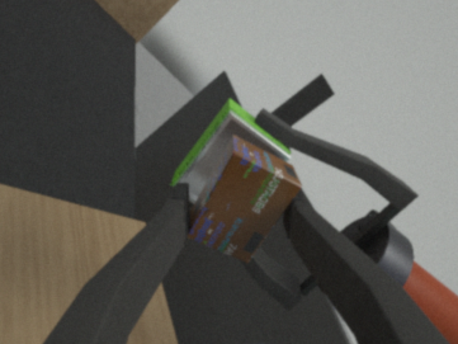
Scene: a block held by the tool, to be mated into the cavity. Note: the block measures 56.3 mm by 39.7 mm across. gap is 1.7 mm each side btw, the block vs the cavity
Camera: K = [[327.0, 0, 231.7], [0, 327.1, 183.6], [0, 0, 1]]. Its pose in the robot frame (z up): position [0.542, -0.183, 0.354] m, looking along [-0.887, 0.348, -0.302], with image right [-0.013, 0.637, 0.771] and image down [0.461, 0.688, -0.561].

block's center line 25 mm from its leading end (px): [241, 209]
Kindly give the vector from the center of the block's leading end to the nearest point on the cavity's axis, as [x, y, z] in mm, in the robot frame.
[0.1, -4.6, -3.5]
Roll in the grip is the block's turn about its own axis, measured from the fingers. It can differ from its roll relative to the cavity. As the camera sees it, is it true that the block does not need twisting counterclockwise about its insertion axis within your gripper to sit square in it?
No
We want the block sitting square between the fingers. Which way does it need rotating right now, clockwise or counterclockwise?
It needs rotating counterclockwise, by 27°.
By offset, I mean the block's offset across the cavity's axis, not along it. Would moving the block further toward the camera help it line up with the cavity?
Yes
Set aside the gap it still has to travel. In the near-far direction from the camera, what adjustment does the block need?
Move it nearer the camera.
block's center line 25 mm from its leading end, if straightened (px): [241, 209]
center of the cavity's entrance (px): [230, 174]
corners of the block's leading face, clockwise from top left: [233, 135], [290, 165], [245, 234], [191, 210]
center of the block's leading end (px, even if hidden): [239, 188]
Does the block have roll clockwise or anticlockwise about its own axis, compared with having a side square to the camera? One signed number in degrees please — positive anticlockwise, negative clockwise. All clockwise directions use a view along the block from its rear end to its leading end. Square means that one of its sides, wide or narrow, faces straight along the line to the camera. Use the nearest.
-33
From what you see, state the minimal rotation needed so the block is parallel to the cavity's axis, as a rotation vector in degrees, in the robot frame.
[0, 0, 0]
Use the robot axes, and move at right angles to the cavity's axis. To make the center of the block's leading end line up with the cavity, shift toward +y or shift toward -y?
-y
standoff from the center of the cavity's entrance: 18 mm
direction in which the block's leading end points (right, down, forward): [-0.01, -0.44, 0.90]
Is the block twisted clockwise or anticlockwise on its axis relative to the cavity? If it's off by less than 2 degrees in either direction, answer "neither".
anticlockwise
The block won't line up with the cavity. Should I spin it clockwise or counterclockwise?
Spin it 9° clockwise.
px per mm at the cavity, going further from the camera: 1.4
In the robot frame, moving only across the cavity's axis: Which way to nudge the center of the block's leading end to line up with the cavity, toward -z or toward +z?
-z
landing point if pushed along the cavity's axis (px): [238, 175]
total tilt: 0 degrees
